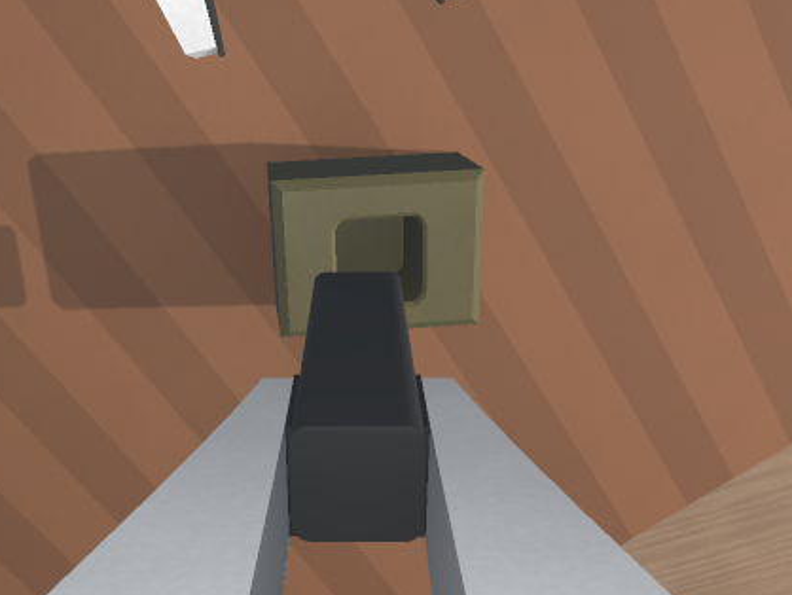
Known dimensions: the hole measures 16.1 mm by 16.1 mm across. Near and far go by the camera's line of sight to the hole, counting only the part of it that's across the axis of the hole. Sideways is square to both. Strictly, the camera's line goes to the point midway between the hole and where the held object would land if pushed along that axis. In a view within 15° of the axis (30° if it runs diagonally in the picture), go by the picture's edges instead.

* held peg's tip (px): [357, 313]
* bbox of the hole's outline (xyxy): [335, 216, 423, 307]
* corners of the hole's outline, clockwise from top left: [335, 221], [423, 216], [422, 301], [338, 307]
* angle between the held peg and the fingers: 0°
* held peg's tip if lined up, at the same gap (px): [388, 277]
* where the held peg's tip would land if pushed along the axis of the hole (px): [350, 297]
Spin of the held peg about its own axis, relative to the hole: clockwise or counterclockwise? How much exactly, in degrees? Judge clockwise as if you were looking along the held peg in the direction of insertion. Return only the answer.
1° clockwise
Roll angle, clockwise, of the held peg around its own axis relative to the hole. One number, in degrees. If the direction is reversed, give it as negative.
1
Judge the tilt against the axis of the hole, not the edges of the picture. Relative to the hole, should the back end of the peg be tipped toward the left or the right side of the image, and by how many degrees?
Toward the right side, 7 degrees
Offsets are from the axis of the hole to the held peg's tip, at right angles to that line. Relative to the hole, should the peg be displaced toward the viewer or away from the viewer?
Toward the viewer
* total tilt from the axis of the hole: 8°
